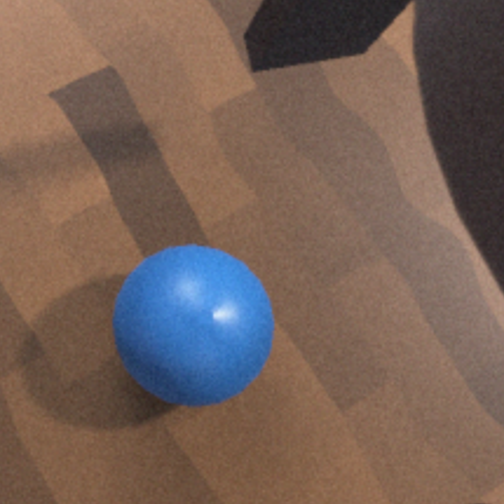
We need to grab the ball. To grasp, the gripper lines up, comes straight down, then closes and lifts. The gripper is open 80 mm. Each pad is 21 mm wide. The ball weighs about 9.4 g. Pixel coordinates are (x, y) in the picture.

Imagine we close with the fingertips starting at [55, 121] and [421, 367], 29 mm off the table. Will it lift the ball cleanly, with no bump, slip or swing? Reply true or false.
false
